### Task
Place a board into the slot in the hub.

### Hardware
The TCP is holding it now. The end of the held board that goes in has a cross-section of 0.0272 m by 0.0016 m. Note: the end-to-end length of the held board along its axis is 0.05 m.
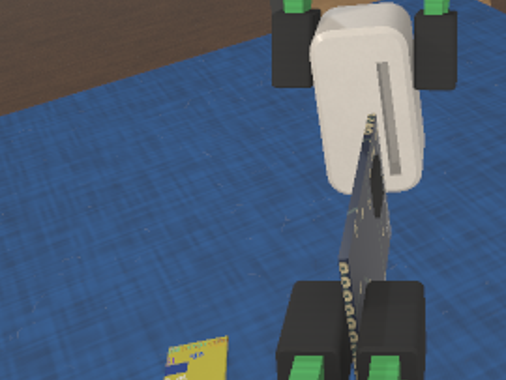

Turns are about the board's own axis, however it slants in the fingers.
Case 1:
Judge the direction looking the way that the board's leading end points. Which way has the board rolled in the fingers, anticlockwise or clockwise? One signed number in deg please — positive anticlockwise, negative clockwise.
4

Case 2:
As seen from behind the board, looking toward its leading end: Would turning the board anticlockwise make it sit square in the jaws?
No
